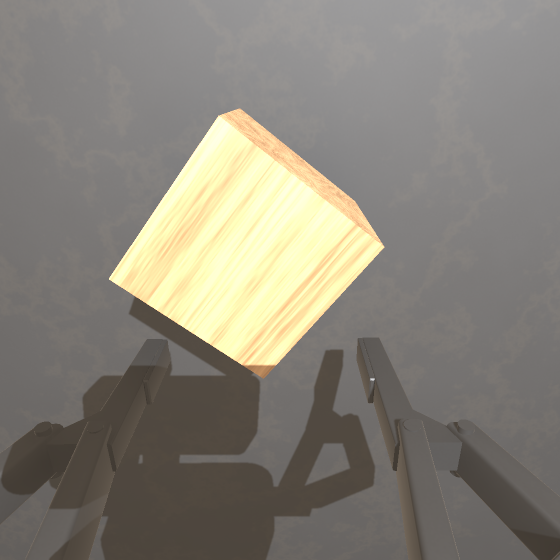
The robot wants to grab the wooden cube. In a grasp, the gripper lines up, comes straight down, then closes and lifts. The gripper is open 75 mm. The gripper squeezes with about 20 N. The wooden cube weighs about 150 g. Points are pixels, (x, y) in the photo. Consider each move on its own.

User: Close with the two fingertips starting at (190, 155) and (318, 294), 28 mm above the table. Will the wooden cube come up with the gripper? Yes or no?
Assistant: Yes

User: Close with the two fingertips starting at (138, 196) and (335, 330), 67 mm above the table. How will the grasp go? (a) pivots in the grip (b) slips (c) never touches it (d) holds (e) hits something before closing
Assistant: c

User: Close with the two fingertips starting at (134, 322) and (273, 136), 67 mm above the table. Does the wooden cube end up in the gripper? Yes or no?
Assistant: No

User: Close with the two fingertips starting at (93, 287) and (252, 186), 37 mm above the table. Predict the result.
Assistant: A finger hits the wooden cube on the way in.

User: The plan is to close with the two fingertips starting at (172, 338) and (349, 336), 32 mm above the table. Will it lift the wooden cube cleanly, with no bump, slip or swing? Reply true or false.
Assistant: false

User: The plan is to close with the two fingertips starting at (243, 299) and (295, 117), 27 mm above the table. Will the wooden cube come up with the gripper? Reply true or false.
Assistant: false

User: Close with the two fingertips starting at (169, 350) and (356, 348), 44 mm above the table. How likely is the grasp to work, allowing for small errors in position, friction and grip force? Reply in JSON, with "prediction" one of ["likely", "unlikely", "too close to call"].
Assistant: {"prediction": "unlikely"}

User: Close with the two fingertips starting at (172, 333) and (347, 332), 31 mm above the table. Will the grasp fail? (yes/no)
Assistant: yes

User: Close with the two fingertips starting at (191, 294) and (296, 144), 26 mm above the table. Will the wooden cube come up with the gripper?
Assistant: Yes.

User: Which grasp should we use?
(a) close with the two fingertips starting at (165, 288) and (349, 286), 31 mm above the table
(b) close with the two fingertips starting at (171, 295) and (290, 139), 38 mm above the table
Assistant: (b)

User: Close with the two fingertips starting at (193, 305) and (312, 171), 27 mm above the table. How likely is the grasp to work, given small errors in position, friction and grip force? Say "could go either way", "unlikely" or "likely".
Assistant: could go either way
